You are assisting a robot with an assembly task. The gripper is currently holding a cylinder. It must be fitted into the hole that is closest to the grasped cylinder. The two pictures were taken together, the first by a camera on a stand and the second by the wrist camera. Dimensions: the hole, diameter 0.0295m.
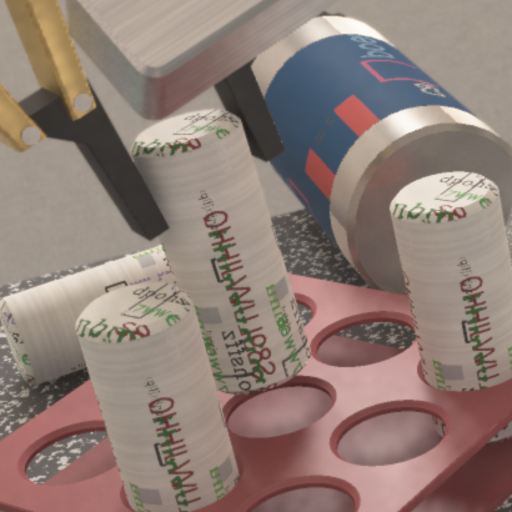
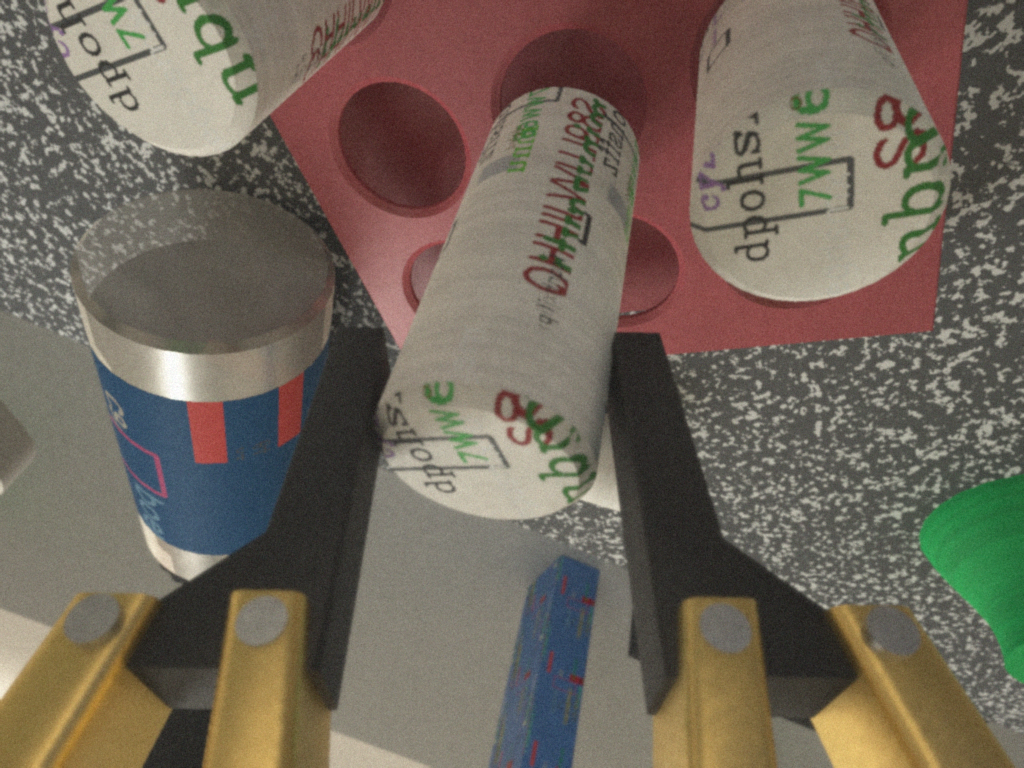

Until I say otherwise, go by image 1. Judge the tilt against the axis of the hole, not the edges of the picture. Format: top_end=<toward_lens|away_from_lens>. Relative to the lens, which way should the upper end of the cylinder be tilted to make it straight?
top_end=toward_lens
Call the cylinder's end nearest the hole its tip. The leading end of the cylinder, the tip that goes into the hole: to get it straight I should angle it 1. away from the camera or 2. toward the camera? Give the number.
1
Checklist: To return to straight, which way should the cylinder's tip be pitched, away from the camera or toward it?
The tip should be pitched 4.2° away from the camera.
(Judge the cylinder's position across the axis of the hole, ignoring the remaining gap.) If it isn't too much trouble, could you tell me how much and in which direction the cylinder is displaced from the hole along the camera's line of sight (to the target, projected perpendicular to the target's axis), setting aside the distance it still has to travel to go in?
4.2 mm away from the camera
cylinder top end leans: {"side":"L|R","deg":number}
{"side":"L","deg":3.2}
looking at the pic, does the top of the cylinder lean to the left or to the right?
left
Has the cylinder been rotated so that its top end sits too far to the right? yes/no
no
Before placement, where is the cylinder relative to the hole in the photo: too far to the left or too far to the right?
It's too far to the left.
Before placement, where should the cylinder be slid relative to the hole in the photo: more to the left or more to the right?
It should be slid more to the right.
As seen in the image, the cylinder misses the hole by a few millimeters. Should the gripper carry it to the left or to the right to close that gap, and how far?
To the right, 2.2 mm
